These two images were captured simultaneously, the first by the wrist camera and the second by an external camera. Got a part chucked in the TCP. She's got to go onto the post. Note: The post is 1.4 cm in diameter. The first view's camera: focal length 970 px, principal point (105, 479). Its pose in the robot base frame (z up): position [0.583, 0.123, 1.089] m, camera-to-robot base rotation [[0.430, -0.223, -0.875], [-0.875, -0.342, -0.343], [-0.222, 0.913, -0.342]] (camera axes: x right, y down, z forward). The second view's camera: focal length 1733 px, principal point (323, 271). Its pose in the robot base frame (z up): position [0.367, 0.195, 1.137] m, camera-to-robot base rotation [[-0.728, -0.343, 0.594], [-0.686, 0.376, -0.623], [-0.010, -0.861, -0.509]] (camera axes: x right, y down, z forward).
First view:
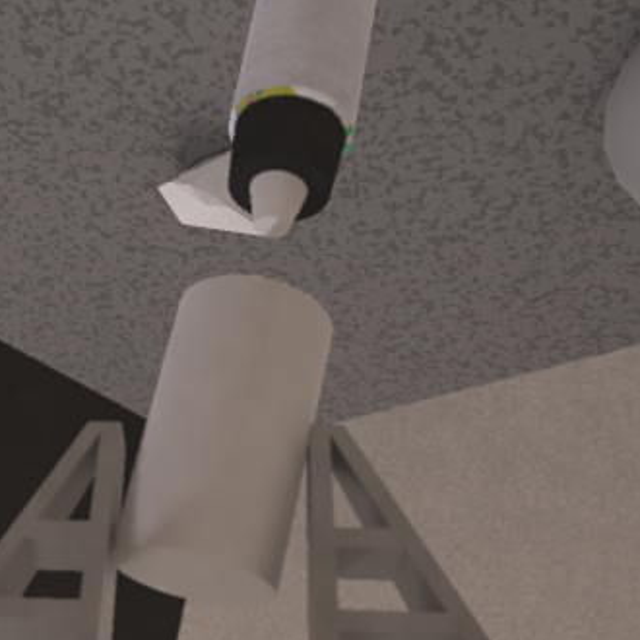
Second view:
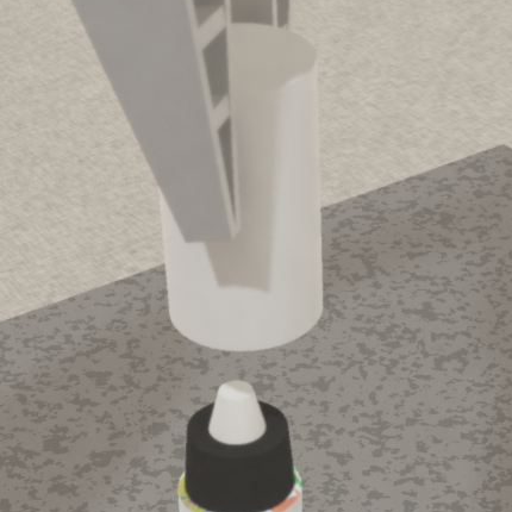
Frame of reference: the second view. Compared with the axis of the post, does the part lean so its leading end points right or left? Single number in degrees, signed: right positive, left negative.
1
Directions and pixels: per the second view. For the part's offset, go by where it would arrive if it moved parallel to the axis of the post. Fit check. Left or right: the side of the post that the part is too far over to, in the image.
Right
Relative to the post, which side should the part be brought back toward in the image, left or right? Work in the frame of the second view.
Left
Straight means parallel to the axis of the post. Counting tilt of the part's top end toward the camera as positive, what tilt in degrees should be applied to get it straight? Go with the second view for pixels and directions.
-2°
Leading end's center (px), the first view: (255, 318)
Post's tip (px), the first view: (271, 227)
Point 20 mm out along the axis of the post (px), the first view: (242, 372)
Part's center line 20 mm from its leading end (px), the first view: (218, 470)
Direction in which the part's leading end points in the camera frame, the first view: [0.26, -0.90, 0.34]
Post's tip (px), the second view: (235, 390)
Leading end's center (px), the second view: (246, 308)
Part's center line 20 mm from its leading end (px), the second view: (238, 161)
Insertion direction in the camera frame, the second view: [0.01, 0.86, 0.51]
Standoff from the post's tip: 0.012 m
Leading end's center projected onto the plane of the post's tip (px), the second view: (249, 390)
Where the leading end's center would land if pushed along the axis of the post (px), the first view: (271, 235)
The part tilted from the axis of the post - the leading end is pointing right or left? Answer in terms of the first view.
Right
